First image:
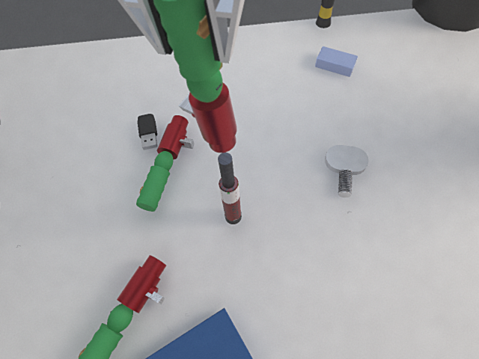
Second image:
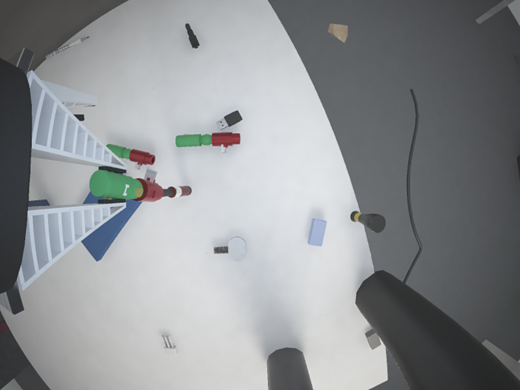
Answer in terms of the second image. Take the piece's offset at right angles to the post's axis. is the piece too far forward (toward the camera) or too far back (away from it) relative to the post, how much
too far forward, 3 mm
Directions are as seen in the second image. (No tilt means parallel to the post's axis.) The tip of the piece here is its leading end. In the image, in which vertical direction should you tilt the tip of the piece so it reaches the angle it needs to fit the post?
Up
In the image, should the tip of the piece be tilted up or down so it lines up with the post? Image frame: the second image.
up
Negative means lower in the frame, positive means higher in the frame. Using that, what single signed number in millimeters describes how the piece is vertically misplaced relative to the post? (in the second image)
+1 mm
